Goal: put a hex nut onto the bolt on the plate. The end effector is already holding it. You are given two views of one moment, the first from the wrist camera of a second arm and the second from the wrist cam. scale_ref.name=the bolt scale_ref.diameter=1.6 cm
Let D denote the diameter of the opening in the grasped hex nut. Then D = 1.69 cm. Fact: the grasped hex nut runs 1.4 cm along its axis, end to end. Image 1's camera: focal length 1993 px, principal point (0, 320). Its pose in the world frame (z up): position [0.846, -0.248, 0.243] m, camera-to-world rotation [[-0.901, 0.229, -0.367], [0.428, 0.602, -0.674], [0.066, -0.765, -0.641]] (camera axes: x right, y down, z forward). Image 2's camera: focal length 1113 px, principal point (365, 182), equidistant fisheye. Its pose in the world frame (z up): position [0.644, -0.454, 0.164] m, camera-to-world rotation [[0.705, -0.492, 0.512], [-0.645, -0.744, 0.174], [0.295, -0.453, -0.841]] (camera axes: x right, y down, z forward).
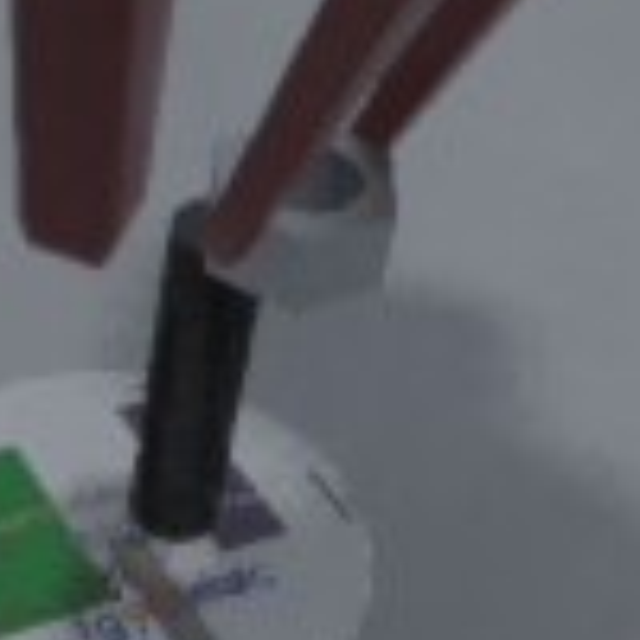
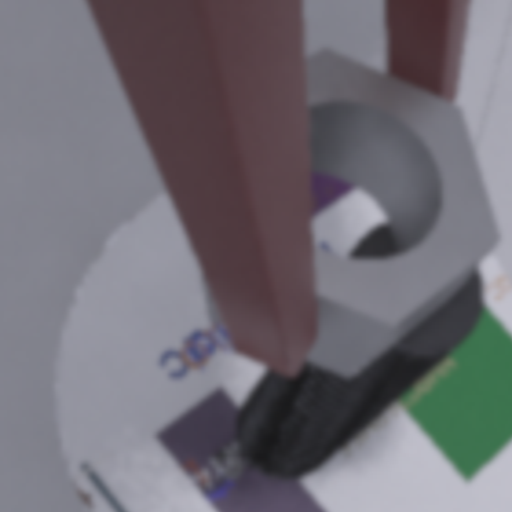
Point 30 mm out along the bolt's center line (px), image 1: (251, 56)
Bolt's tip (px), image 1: (221, 225)
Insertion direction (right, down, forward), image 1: [-0.07, 0.77, 0.64]
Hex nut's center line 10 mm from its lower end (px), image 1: (301, 195)
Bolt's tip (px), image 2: (419, 282)
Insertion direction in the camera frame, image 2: [-0.30, 0.45, 0.84]
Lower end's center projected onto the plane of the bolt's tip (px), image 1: (291, 252)
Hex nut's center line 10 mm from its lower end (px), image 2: (346, 196)
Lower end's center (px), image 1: (291, 248)
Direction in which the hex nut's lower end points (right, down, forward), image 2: [-0.30, 0.49, 0.82]
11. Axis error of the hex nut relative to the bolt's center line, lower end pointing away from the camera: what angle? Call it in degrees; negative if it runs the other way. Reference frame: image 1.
+2.5
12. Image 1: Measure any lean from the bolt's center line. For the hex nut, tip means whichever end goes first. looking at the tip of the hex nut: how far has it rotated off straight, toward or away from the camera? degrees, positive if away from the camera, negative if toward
+2.5°
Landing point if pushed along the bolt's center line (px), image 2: (316, 246)
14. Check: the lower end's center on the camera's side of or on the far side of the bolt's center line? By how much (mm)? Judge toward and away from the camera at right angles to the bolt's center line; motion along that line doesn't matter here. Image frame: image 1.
3.6 mm to the camera's side
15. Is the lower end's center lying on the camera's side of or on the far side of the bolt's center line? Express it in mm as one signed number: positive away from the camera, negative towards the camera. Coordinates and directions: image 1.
-3.6
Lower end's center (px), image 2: (318, 243)
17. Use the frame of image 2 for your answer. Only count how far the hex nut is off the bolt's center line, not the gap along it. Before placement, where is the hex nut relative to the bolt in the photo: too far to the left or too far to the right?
It's too far to the left.
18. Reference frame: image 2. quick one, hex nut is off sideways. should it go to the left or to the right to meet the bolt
to the right
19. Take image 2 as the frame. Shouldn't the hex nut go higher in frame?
No
